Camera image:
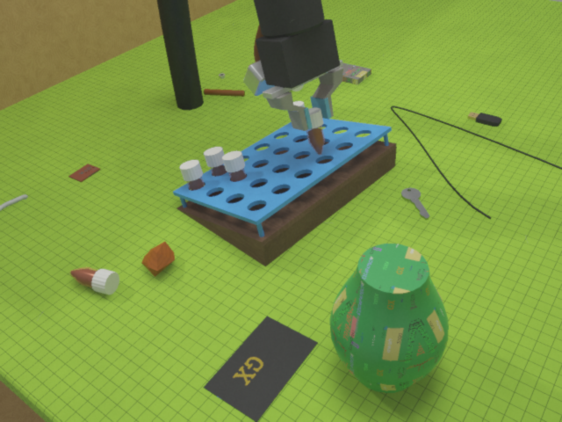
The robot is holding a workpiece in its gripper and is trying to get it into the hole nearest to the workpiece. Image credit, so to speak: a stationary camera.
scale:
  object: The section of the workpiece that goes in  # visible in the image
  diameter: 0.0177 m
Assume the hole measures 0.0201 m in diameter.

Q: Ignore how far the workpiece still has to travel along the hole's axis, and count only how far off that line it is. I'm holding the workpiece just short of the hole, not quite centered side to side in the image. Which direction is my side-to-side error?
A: Leftward.
